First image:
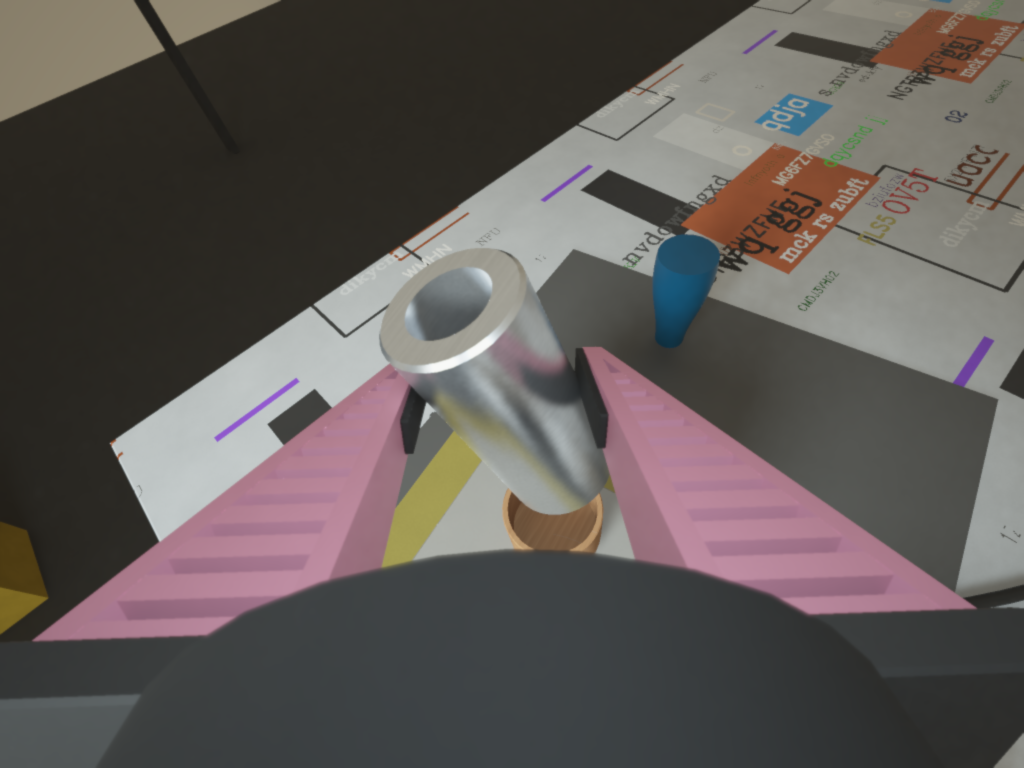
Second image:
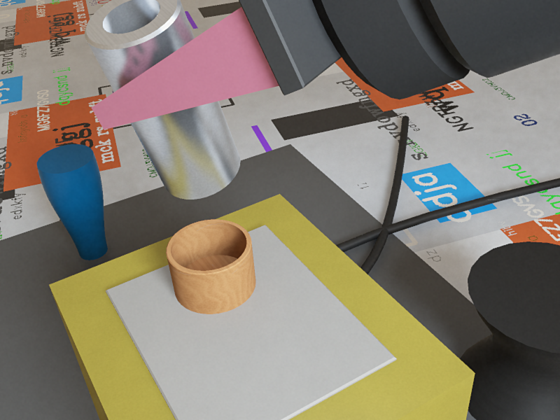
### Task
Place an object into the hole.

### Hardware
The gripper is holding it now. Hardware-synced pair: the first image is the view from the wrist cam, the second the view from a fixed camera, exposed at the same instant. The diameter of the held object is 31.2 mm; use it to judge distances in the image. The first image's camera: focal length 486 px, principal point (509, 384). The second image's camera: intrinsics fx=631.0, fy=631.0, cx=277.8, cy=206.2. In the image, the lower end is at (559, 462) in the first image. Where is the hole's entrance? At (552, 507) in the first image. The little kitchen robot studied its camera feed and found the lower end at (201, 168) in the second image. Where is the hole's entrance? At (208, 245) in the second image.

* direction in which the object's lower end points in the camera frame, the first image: [0.38, 0.56, 0.74]

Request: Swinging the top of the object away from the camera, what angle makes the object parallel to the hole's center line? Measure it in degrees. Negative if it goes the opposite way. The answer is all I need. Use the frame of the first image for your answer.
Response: -3.8

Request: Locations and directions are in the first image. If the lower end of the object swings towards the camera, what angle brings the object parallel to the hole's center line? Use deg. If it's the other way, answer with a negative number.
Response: -3.8
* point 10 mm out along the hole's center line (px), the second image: (205, 226)

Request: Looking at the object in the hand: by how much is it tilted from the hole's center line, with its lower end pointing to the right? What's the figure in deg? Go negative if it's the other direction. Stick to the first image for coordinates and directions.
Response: +15.3

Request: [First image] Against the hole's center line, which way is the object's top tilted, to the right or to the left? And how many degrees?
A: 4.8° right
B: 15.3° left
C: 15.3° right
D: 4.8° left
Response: B
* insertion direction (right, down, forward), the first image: [0.12, 0.56, 0.82]

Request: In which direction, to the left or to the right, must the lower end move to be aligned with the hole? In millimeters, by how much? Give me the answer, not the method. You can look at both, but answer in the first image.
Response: 3.9 mm left
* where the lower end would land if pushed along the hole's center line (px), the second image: (212, 239)
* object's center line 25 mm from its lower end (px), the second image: (179, 120)
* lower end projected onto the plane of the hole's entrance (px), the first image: (562, 505)
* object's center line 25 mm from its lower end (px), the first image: (528, 419)
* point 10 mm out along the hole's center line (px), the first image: (550, 497)

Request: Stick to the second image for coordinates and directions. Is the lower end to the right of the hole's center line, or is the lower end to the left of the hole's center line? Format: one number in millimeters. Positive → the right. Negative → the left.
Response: +1.8

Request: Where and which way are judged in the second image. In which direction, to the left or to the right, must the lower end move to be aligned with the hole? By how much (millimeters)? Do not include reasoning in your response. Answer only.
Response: 1.8 mm left
